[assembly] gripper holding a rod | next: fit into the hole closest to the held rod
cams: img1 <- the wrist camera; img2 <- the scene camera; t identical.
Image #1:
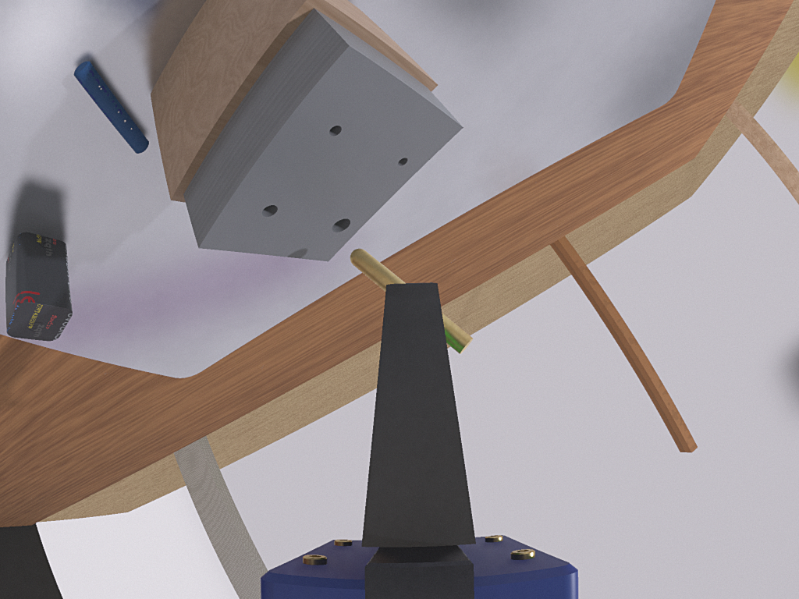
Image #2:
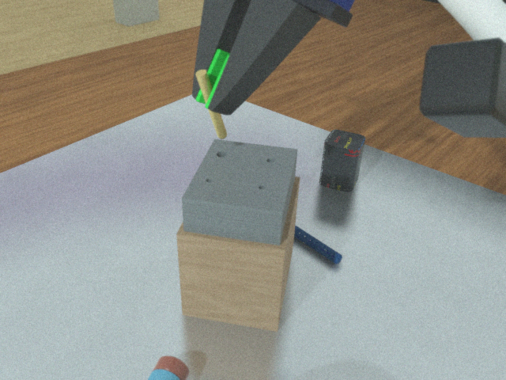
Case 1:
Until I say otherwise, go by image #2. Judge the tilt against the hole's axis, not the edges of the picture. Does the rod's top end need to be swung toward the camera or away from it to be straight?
The top end needs to be swung away from the camera.
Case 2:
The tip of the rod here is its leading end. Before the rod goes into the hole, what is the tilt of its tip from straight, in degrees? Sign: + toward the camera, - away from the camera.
-13°
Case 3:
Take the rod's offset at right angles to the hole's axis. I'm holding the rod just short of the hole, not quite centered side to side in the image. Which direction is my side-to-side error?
Rightward.
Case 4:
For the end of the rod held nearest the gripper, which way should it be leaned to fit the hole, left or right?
right
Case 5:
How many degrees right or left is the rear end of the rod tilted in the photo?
15° left.
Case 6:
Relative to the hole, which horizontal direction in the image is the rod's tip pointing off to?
Right
